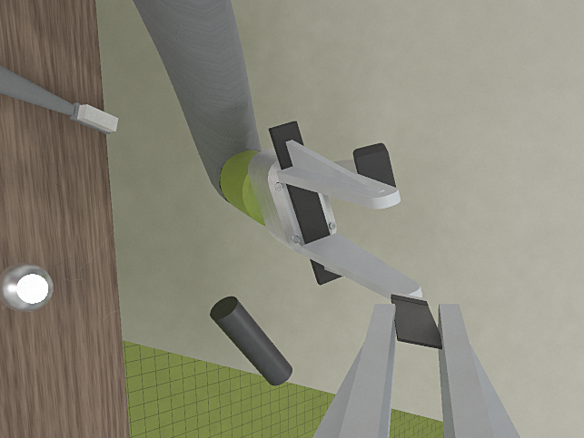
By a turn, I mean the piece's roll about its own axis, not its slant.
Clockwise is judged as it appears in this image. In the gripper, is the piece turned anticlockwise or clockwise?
Clockwise
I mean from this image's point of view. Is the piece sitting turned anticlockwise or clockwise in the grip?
Clockwise
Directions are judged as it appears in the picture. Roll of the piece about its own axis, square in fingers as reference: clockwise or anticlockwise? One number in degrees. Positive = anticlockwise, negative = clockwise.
-12
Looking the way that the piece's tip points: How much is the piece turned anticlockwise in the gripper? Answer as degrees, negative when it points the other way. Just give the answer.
-12
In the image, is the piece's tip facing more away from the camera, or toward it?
Away
